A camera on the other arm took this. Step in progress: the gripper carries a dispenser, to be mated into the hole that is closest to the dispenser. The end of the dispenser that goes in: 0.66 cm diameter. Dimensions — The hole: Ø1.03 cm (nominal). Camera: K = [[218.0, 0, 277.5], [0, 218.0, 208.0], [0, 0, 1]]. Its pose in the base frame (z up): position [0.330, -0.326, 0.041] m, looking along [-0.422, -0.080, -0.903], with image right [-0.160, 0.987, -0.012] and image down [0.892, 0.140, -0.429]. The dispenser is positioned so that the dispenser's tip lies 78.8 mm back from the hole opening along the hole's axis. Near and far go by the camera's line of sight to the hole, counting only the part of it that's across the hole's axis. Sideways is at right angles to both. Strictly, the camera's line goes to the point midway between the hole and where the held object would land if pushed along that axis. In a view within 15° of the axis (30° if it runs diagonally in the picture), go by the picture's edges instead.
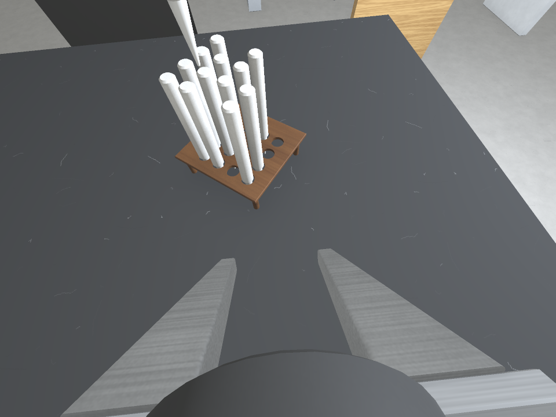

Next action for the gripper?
It's lined up and straight, so slide it straight in.

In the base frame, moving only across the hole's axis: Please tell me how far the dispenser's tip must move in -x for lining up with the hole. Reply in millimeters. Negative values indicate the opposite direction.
-0.3

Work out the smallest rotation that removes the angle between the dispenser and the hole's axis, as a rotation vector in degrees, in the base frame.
[0, 0, 0]

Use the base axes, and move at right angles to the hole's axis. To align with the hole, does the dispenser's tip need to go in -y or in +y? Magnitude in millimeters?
-y, 0.7 mm

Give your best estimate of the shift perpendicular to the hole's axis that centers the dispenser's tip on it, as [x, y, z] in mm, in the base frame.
[0.3, -0.7, 0.0]
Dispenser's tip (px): [198, 65]
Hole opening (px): [232, 170]
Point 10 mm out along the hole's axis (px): [230, 162]
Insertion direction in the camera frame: [0.01, 0.43, 0.90]
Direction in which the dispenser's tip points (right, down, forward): [0.02, 0.43, 0.90]
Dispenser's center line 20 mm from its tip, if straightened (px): [179, 7]
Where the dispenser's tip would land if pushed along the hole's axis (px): [233, 170]
